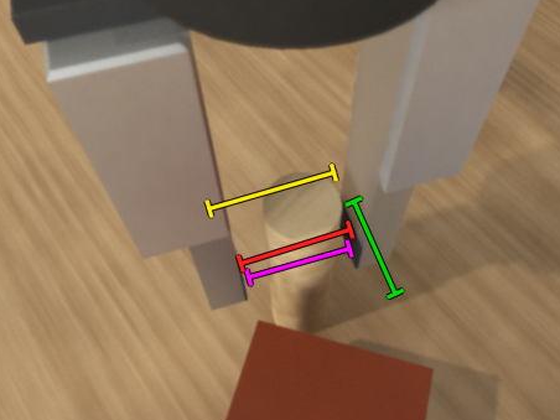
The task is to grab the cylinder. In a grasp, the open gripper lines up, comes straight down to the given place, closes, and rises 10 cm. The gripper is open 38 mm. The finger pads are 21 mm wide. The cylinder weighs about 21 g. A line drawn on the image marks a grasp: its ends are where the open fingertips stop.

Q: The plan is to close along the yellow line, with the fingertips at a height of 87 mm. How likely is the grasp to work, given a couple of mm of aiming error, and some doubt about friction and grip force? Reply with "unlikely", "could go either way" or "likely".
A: unlikely
